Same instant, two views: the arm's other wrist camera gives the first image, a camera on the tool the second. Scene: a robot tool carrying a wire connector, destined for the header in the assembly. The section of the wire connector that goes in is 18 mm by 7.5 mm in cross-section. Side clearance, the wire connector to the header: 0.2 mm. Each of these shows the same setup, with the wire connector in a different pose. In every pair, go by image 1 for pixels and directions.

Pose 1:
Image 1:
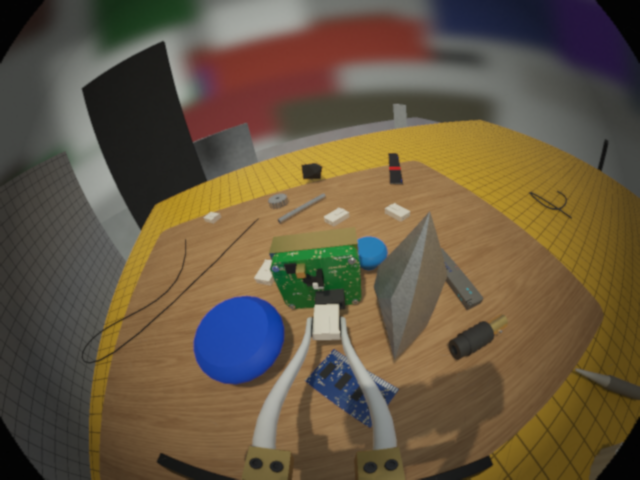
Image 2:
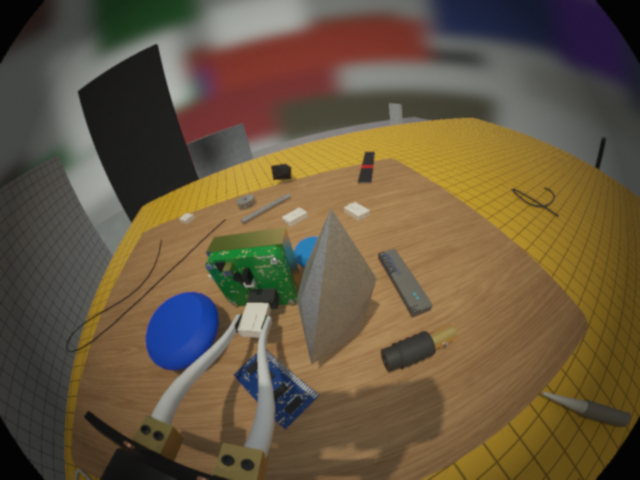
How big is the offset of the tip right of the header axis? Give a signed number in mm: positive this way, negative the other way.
-2.6
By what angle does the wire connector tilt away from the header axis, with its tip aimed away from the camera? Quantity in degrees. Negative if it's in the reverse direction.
6
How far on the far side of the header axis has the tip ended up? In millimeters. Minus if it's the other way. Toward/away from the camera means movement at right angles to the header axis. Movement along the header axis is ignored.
0.4
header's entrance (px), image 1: [330, 306]
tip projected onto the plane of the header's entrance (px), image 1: [327, 306]
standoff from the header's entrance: 0.7 mm

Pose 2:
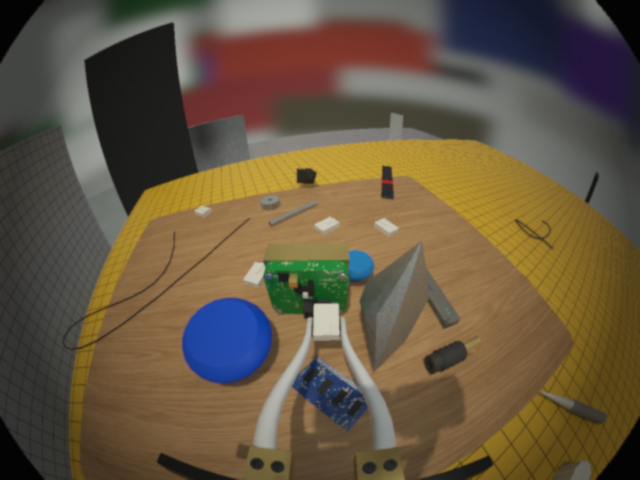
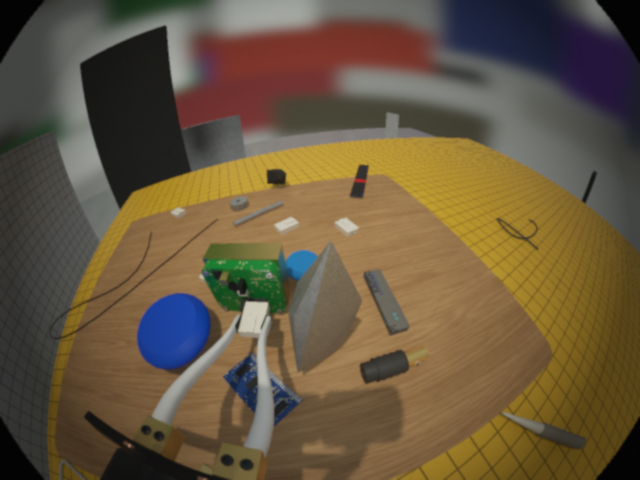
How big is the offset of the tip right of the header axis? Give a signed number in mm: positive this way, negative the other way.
7.1
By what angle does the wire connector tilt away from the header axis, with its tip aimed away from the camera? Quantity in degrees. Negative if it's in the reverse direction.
0
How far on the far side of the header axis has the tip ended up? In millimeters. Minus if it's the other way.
-13.6
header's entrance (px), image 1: [317, 315]
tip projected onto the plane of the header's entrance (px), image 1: [326, 306]
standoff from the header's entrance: 0.2 mm

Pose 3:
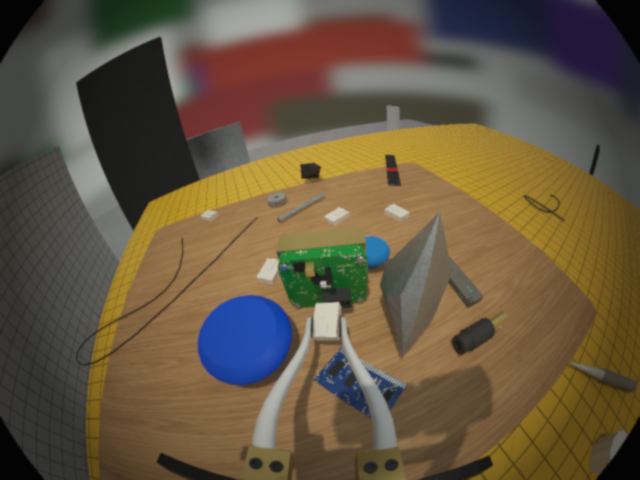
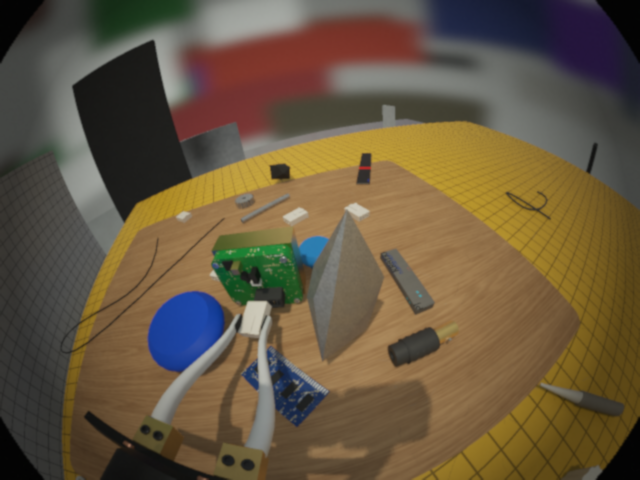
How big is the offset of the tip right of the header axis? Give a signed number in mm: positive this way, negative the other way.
-6.5
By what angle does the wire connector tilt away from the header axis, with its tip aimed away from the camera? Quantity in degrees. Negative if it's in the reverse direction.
-8
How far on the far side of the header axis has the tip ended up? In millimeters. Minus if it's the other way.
-3.5
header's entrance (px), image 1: [337, 304]
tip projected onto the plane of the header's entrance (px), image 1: [328, 302]
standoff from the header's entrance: 2.0 mm

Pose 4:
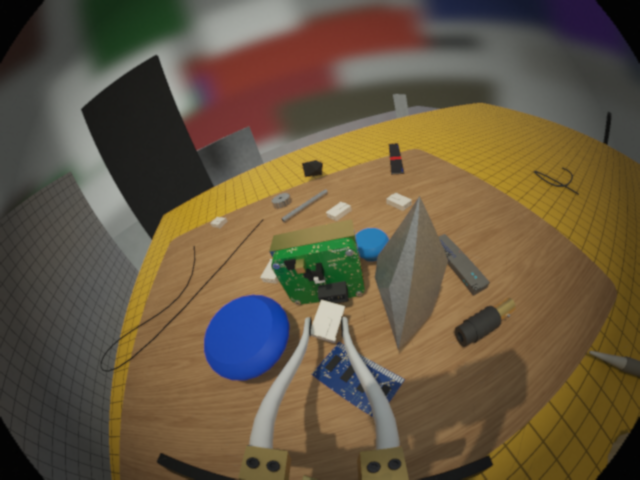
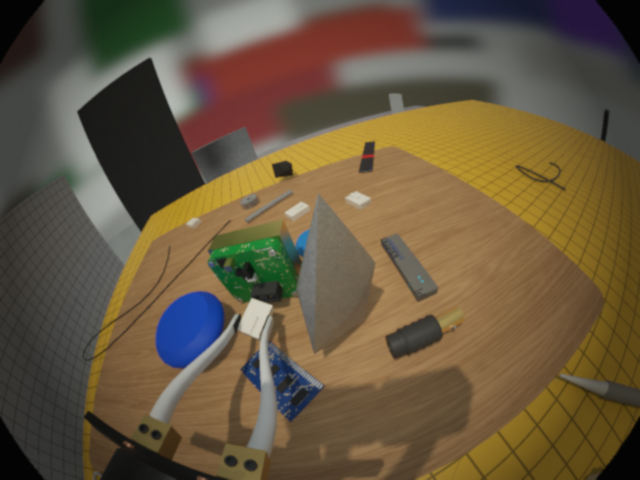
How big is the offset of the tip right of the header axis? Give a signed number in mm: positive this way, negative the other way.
-0.4
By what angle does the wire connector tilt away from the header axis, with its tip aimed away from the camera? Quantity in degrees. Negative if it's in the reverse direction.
-12
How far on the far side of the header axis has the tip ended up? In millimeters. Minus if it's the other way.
-1.9
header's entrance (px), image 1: [333, 299]
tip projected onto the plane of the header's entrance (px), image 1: [332, 298]
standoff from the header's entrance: 6.3 mm
